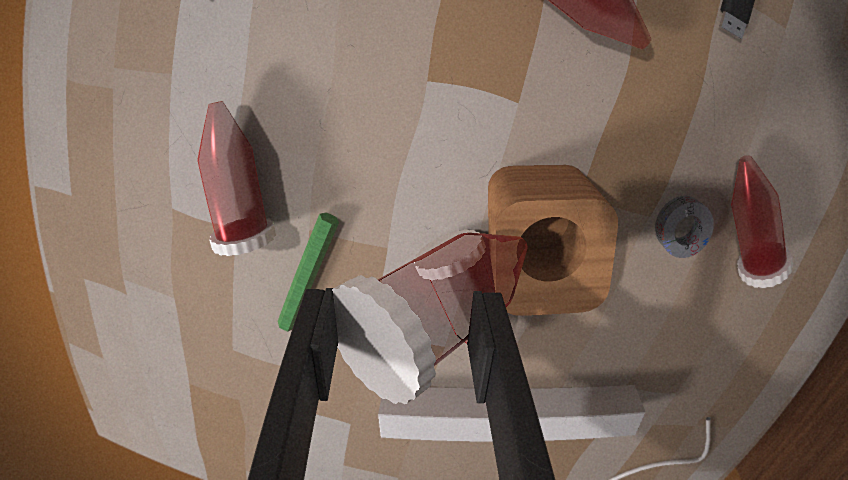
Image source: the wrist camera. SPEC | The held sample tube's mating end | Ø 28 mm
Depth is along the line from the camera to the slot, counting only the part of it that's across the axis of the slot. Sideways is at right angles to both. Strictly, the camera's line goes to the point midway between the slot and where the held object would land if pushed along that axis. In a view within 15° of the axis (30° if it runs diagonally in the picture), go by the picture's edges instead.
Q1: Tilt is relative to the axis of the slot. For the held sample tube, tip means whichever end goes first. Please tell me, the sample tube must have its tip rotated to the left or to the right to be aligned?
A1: To the left.
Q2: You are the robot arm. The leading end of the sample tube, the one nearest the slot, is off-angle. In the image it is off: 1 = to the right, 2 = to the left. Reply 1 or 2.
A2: 1
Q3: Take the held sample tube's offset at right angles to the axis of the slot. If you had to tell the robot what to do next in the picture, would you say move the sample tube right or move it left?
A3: I'd say move it right.
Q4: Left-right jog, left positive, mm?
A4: -11 mm
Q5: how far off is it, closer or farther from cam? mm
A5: closer, 15 mm
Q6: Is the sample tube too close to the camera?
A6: Yes.
